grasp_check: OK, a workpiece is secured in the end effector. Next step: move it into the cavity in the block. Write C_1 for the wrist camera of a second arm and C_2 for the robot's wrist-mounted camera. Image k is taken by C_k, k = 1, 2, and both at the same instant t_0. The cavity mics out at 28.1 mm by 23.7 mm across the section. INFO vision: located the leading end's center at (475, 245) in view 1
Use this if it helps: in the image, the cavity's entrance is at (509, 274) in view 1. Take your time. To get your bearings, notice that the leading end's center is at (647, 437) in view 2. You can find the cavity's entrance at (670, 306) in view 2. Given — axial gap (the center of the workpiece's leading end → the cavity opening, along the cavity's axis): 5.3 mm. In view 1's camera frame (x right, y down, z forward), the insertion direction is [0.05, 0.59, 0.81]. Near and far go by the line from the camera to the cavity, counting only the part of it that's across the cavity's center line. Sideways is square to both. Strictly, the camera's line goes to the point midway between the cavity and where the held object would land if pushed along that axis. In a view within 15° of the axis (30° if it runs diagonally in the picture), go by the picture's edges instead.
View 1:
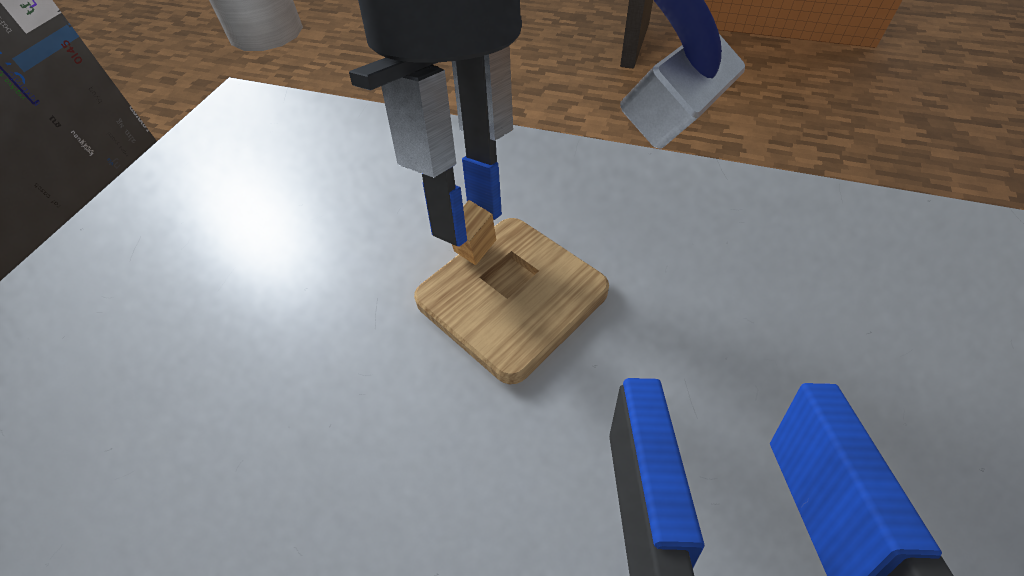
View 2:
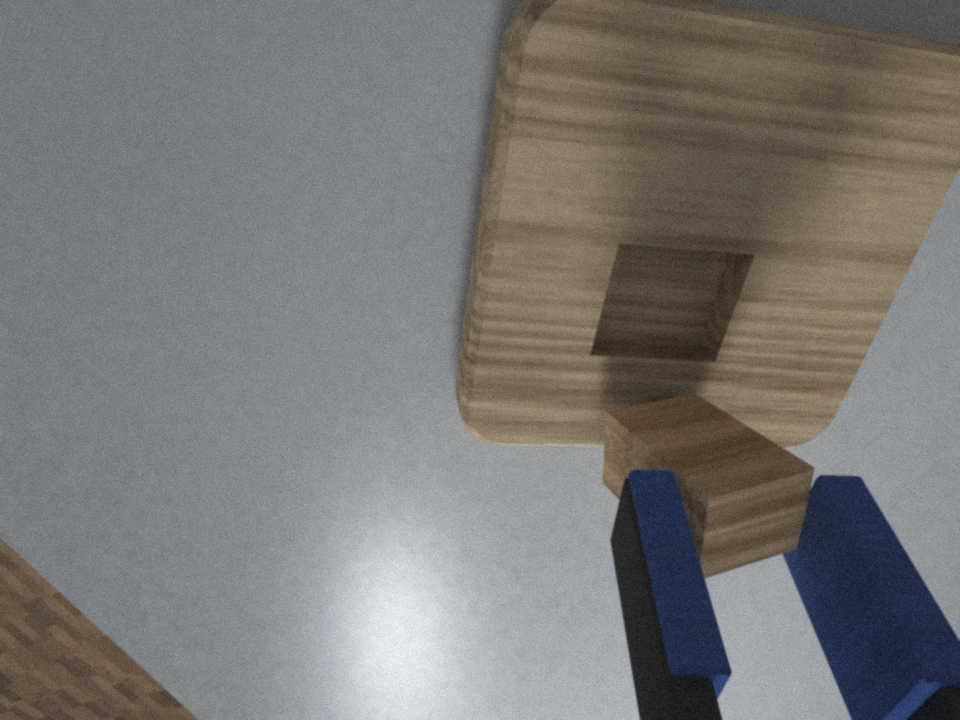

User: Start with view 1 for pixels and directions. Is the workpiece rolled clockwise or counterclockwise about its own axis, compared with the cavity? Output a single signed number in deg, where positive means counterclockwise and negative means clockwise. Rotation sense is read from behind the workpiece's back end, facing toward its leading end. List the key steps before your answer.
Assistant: Across its leading end, its midline runs from (464, 258) to (485, 233)
Matched to the cavity, that would run from (463, 257) to (487, 234)
So it's rolled about 8° counterclockwise
Final answer: 8

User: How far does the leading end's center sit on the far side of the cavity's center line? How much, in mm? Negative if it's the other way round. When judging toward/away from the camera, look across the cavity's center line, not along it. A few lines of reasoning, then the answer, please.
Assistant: View 1: leading end at (475, 245), cavity at (509, 274)
View 2: leading end at (647, 437), cavity at (670, 306)
Let g be the gap along the axis, d the offset away from view 1's camera, and s the offset to the right in view 1
s ≈ -18.6 mm
In view 1 it looks 19.2 mm out along the axis: 0.61 g + 0.79 d + 0.04 s = 19.2
In view 2 it looks -22.2 mm across the axis (right is positive): -1.0 d + 0.06 s = -22.2
Solving: g = 5.4 mm, d = 21.1 mm
Final answer: 21.1

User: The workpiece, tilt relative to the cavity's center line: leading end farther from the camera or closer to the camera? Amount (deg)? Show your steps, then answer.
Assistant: If it were straight, the workpiece would be seen about 41° from end-on
It's seen about 28° from end-on
Its back end leans 41 - 28 = 13° closer to the camera, so its leading end points farther from the camera
Final answer: Farther, 13 degrees

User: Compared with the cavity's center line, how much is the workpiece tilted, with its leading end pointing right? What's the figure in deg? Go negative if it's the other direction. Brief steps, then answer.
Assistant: Leading end at (475, 245)
30 mm back along its center line: (469, 221)
If it were straight, that would be at (470, 211)
The difference has a component of 1.5 px left
At about 1.75 px/mm, that's 1.5 / 1.75 = 0.9 mm
Its back end leans asin(0.9 / 30) = 2° that way, so its leading end points right
Final answer: 2

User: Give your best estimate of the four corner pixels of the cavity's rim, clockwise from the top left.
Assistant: (479, 277), (511, 250), (539, 270), (507, 298)

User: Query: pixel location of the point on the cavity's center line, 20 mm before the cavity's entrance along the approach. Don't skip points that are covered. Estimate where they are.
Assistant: (507, 252)

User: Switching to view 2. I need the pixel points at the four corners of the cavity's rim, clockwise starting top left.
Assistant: (618, 243), (754, 254), (715, 360), (590, 355)

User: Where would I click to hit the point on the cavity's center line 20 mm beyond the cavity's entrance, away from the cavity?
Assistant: (720, 356)

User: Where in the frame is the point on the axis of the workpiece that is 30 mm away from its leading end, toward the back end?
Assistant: (749, 518)

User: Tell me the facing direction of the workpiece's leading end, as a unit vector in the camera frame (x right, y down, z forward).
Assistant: [-0.34, -0.35, 0.87]

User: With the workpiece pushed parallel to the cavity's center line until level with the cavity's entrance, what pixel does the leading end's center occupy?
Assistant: (638, 422)

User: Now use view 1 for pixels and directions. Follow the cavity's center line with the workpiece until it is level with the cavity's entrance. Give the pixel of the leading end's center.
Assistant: (476, 251)
